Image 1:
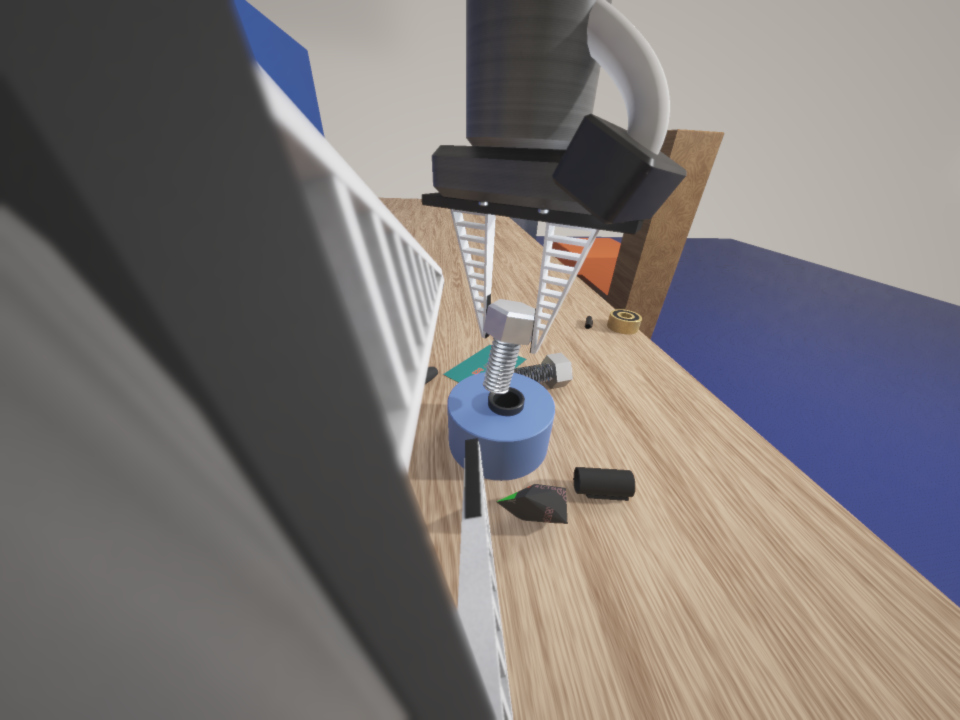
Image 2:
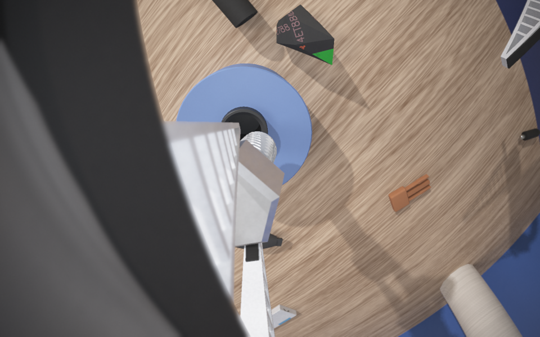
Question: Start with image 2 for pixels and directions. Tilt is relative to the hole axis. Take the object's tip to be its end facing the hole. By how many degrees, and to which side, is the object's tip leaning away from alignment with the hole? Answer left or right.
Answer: 12 degrees, right
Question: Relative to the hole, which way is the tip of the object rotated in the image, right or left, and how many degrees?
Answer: Right, 12 degrees
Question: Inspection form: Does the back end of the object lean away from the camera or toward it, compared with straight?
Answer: The back end leans 3° toward the camera.
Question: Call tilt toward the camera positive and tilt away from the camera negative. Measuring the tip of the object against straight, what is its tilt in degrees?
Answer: -3°
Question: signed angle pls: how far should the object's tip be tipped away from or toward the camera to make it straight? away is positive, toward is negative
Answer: -3°
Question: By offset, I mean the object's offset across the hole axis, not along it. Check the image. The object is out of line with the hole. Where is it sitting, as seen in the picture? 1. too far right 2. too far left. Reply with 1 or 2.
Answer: 1
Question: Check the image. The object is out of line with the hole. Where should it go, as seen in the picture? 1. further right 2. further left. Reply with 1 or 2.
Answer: 2
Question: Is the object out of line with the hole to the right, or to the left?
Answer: right
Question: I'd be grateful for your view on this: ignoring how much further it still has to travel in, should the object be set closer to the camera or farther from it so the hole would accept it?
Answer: closer
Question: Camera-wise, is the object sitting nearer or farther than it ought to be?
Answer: farther
